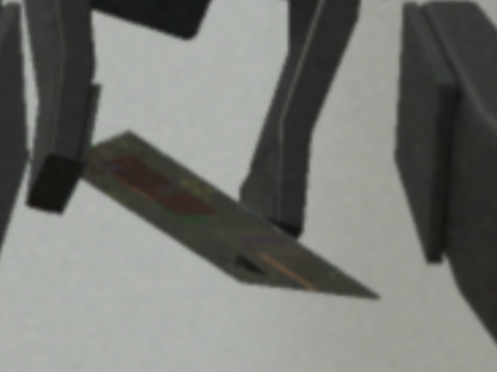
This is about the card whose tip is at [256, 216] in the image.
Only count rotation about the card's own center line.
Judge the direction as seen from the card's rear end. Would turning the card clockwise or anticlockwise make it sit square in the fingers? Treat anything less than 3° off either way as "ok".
Clockwise
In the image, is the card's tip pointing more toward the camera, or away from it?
Toward
